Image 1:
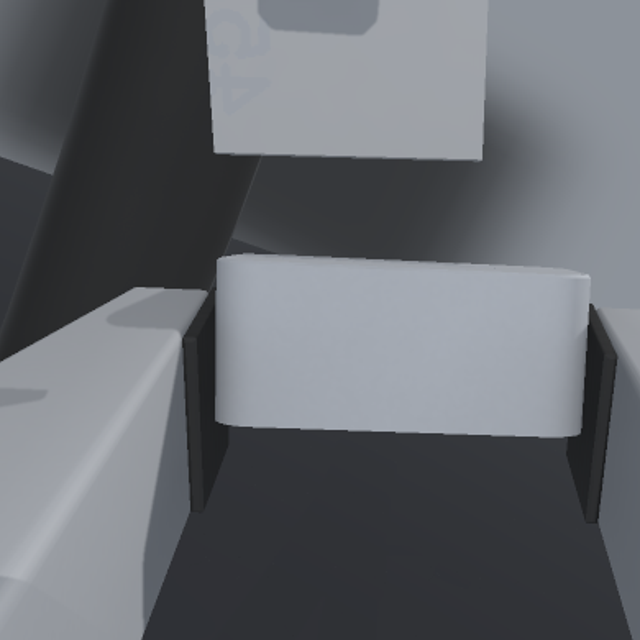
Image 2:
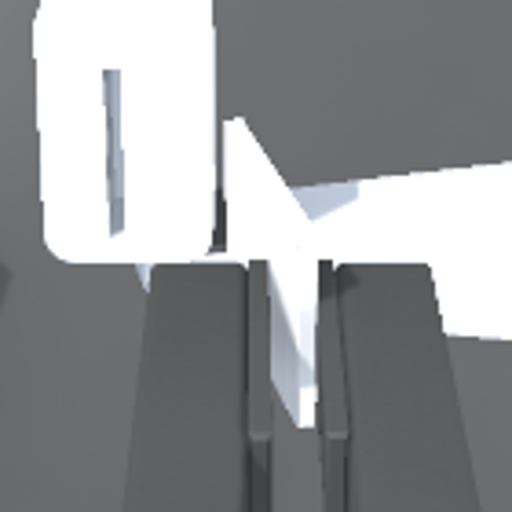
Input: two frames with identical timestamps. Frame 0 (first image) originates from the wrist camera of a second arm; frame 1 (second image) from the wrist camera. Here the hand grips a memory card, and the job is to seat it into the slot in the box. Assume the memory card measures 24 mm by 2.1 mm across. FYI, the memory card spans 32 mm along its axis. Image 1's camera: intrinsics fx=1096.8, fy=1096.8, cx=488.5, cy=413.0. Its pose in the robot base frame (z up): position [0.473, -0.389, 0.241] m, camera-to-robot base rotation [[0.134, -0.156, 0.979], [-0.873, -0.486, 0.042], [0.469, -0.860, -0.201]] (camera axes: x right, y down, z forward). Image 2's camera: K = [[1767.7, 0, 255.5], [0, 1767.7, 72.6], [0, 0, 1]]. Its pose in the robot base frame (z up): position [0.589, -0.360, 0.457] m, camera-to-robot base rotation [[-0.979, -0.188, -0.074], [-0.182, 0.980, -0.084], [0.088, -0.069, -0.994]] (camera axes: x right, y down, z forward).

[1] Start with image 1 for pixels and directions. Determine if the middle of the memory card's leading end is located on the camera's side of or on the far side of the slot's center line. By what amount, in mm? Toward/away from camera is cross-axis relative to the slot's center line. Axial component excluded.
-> 15.5 mm to the camera's side
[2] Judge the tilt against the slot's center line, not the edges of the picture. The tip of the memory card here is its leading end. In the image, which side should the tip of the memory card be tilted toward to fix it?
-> Left
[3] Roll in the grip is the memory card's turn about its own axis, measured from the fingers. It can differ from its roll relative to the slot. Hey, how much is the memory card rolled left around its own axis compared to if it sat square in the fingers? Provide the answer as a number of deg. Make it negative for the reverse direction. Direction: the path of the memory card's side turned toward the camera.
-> 0
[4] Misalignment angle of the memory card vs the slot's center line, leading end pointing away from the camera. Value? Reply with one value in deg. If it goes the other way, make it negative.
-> 15
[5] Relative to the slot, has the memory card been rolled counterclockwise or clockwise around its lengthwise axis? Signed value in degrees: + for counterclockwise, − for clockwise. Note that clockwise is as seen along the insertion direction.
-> 0
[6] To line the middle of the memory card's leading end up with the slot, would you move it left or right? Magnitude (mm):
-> 3.3 mm right
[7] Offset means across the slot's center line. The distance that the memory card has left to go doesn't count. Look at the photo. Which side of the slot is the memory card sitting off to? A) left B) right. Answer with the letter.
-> A
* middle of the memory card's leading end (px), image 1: (350, 155)
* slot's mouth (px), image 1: (381, 262)
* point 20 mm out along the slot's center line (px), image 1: (387, 67)
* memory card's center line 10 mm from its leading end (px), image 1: (348, 40)
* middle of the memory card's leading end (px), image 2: (233, 206)
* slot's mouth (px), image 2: (114, 154)
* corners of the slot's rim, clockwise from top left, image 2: (101, 67), (120, 67), (126, 238), (108, 238)
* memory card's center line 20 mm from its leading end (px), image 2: (277, 282)
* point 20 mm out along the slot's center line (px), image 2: (102, 222)
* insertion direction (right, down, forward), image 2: [0.00, -0.36, 0.93]
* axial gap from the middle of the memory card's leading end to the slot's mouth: 10.0 mm
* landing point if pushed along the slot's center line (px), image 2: (234, 173)
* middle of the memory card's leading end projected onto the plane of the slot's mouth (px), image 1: (347, 266)
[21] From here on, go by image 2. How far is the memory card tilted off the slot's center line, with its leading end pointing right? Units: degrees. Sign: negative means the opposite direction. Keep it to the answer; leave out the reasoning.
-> -15
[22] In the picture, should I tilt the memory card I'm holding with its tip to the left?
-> No
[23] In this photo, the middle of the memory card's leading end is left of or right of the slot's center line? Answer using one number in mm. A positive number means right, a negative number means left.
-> 15.8
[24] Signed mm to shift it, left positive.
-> 15.8 mm
